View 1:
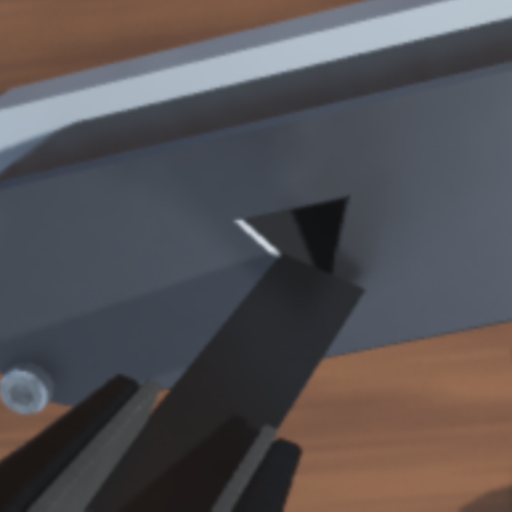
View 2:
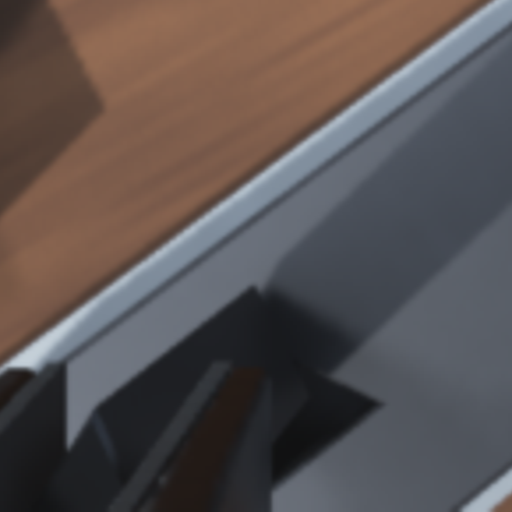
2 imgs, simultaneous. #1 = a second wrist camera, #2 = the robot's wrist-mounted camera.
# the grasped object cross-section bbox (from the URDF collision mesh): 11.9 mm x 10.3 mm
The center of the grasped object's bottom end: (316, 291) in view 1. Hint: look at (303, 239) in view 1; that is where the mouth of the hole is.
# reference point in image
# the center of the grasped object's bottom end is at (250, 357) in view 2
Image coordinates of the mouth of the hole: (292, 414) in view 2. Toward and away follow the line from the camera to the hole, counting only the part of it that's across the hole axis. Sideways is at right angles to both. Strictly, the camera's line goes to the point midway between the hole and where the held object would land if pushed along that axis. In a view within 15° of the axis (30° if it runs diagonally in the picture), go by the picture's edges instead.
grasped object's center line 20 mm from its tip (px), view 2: (188, 417)
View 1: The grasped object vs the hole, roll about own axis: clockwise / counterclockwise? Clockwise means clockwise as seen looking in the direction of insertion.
clockwise
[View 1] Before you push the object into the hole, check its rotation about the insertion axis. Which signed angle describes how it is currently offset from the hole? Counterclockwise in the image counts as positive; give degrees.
-37°
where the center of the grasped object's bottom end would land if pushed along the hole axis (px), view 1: (320, 285)
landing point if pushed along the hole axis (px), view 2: (254, 354)
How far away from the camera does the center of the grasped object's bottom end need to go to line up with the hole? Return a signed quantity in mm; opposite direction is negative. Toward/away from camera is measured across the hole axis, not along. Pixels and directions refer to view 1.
-5
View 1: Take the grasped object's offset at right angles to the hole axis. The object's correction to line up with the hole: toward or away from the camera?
Toward
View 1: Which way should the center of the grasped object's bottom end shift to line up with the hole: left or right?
left
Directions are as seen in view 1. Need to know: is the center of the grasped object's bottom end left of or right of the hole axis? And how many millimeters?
5 mm right
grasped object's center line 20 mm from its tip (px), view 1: (245, 392)
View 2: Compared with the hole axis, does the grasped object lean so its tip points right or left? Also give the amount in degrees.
3° left
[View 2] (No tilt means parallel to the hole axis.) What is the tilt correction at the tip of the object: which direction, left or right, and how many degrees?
Right, 3°
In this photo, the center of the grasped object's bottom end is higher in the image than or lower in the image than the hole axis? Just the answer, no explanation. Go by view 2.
higher
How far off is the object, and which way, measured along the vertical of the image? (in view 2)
5 mm toward the top
